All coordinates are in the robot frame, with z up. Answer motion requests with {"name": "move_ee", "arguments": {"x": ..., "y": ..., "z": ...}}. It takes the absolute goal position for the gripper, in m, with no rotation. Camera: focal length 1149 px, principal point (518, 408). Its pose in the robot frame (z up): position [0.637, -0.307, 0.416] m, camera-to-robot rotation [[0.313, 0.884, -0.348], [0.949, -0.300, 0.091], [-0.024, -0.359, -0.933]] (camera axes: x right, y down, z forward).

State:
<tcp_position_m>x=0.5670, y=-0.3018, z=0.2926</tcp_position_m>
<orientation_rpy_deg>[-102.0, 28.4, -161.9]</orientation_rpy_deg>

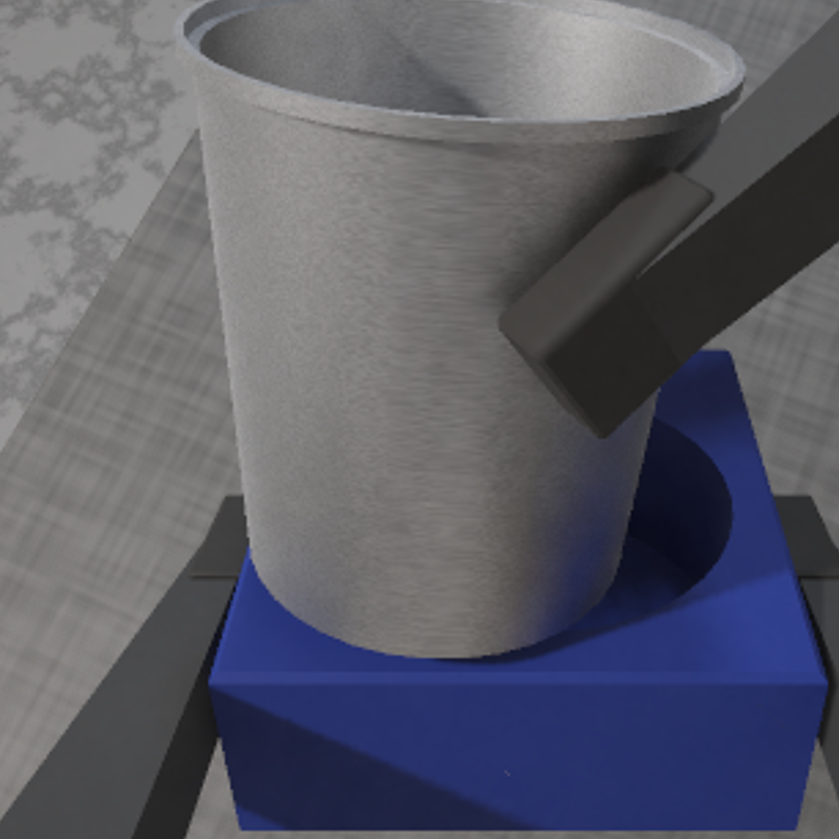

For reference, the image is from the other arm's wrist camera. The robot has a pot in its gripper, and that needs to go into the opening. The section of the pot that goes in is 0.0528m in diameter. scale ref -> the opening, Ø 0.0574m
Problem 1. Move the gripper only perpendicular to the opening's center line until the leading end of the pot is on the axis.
{"name": "move_ee", "arguments": {"x": 0.5632, "y": -0.2844, "z": 0.2859}}
